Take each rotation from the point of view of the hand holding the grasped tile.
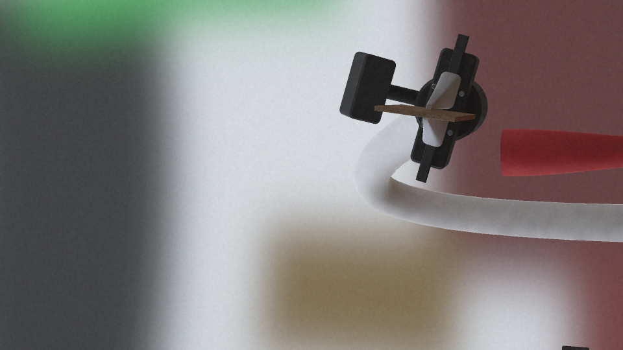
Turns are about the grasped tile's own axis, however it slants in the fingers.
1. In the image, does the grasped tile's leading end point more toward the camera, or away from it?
Toward

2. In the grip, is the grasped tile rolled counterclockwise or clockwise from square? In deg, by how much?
Clockwise, 8°
